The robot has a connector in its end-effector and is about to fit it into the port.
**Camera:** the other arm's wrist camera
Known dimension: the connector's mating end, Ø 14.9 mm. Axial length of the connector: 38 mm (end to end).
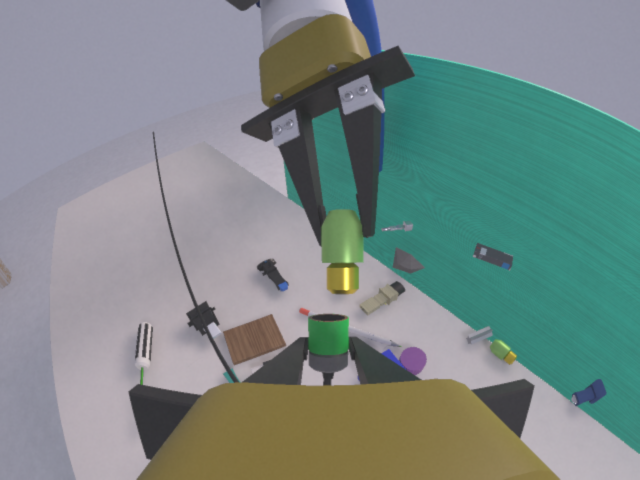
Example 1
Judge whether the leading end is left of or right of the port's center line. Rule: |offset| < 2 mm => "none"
Right

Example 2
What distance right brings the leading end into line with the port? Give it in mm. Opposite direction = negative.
-6.5

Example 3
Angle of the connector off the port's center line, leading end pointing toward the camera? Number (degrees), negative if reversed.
2

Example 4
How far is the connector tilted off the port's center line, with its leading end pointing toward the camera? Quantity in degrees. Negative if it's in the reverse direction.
2

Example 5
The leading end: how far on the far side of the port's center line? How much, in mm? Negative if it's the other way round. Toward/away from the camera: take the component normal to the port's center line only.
2.1
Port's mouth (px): (328, 317)
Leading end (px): (342, 293)
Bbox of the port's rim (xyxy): [311, 314, 345, 321]
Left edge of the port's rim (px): (311, 317)
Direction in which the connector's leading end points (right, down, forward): [0.01, 1.00, -0.08]
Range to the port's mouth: 13.9 cm
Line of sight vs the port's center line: 78 degrees

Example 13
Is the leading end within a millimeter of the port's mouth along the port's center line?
No
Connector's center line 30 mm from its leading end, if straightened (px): (342, 227)
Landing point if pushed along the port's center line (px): (342, 316)
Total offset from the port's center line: 6.8 mm
